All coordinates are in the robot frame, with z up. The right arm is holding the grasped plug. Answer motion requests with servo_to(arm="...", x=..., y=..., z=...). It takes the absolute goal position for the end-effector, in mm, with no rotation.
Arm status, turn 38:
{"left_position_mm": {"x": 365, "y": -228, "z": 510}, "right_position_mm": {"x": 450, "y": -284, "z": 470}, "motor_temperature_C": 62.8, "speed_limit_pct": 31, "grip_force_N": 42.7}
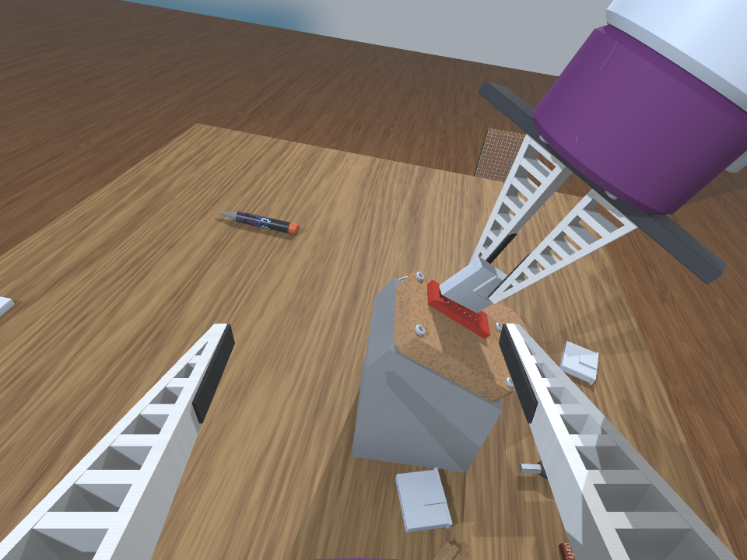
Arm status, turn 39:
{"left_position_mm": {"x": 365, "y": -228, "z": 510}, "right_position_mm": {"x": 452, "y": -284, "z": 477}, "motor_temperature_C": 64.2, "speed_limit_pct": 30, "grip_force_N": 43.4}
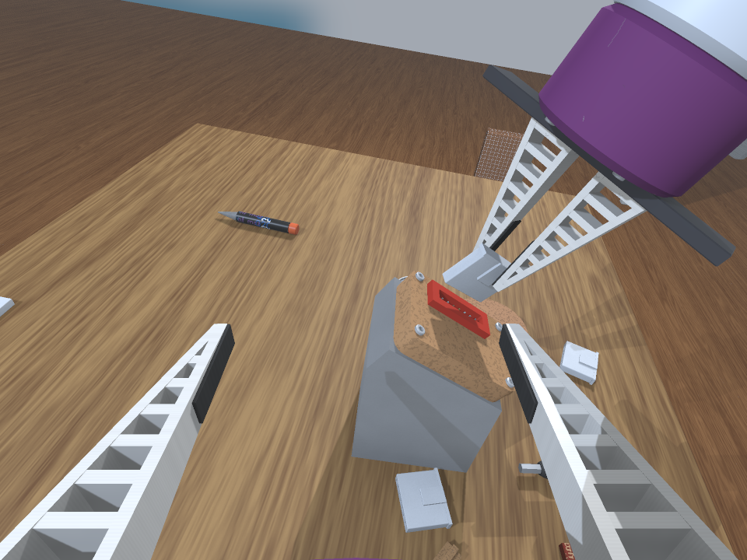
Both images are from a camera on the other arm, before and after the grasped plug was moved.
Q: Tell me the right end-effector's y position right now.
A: -284

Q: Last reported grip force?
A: 43.4 N

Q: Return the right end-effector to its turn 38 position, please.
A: servo_to(arm="right", x=450, y=-284, z=470)
